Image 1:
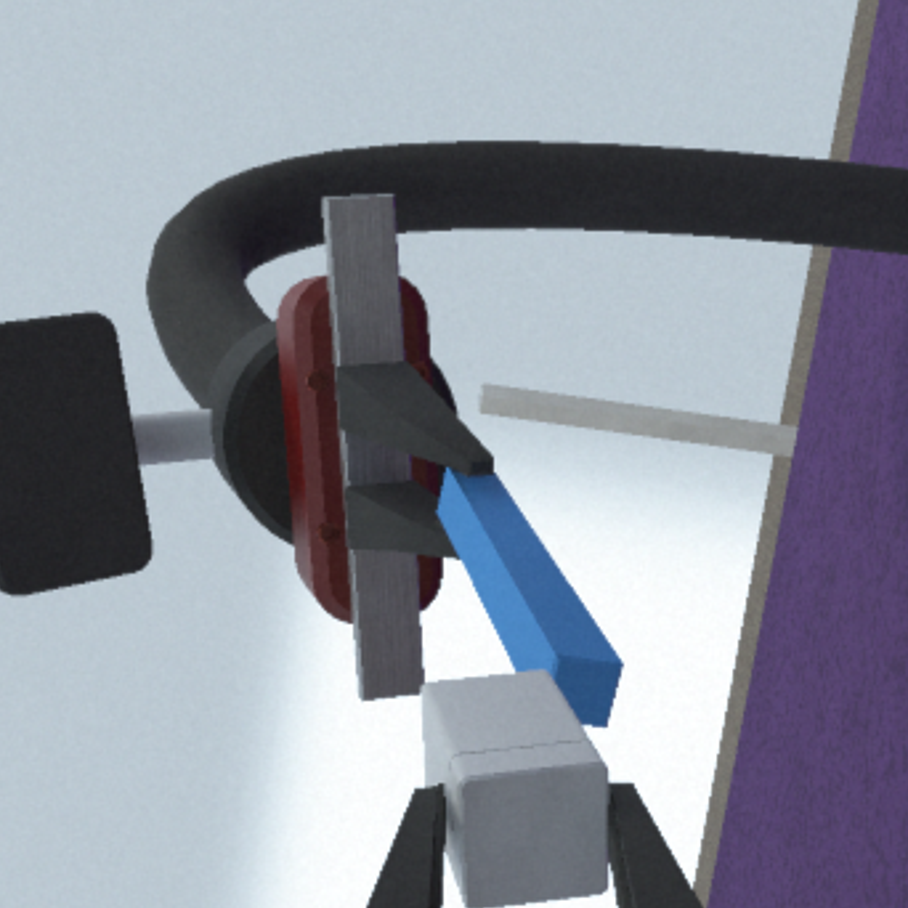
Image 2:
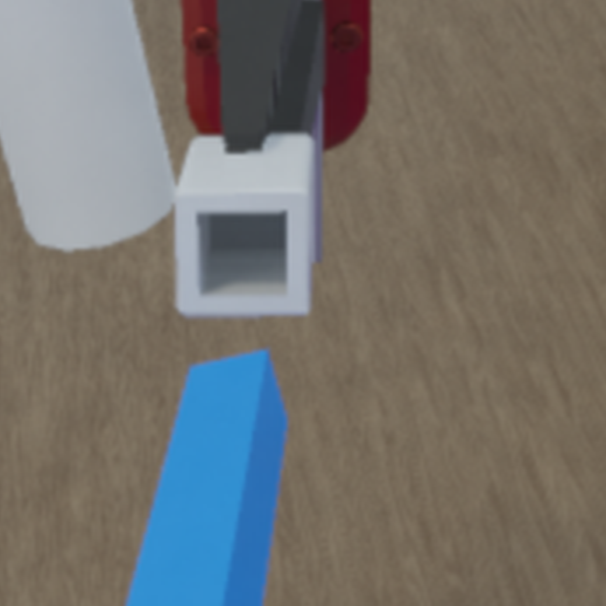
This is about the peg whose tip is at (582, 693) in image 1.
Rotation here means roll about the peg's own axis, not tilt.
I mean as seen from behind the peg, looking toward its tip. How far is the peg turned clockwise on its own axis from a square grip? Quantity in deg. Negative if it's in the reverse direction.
-14
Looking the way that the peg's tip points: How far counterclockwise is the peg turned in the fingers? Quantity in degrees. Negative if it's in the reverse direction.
14
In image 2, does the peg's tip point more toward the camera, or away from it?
Away
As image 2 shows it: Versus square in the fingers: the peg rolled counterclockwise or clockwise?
Counterclockwise
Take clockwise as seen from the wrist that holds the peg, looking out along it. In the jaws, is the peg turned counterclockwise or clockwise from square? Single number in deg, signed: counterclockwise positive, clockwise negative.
14
